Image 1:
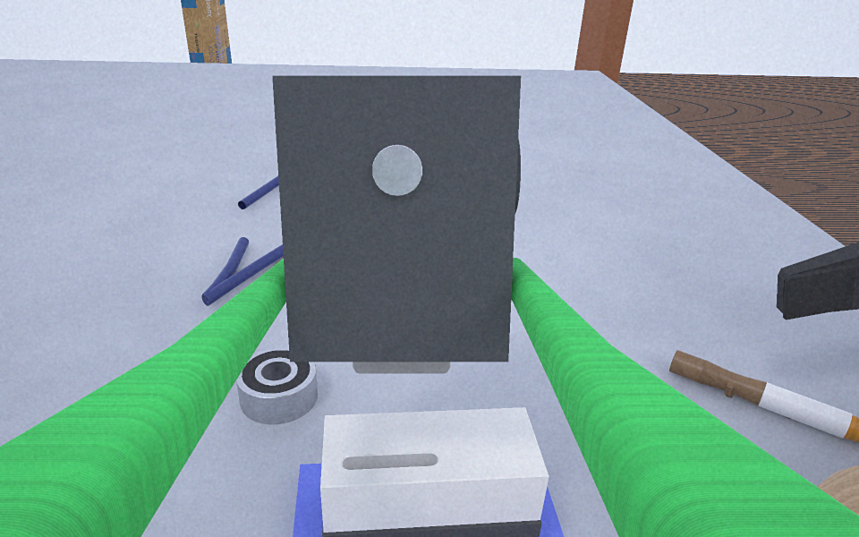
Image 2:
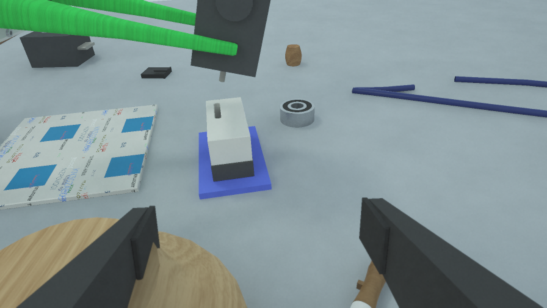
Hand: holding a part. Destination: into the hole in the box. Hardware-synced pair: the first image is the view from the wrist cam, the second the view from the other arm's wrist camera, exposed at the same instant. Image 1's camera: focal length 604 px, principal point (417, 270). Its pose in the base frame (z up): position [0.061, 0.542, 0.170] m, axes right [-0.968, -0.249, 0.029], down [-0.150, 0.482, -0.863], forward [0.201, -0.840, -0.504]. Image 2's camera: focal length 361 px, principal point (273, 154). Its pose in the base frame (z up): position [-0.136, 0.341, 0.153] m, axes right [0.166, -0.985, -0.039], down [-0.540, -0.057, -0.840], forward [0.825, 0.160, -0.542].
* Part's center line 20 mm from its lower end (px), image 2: (226, 47)
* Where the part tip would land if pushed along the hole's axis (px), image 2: (226, 110)
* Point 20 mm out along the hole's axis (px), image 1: (391, 407)
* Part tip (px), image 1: (401, 370)
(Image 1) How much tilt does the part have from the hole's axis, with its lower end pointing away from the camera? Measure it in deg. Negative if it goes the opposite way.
-15
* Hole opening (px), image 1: (390, 460)
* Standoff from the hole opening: 26.8 mm
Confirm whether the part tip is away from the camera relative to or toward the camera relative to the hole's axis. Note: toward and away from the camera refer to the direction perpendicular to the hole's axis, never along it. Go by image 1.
Away
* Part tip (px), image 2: (222, 75)
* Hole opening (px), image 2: (217, 110)
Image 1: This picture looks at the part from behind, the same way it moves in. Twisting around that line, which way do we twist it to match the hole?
Counterclockwise.
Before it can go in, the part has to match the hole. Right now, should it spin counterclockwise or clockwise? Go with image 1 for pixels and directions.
counterclockwise
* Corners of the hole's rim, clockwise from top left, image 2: (213, 103), (219, 102), (221, 117), (214, 118)
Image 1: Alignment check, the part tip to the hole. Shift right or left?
Left
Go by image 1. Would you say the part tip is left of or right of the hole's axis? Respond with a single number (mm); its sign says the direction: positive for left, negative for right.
-2.7
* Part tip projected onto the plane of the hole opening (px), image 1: (400, 442)
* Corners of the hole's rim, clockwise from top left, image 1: (343, 456), (436, 451), (438, 464), (343, 469)
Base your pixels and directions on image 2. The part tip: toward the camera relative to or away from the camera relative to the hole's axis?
Toward
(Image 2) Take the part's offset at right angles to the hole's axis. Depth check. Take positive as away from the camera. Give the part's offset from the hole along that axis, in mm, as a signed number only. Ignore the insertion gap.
-3.2
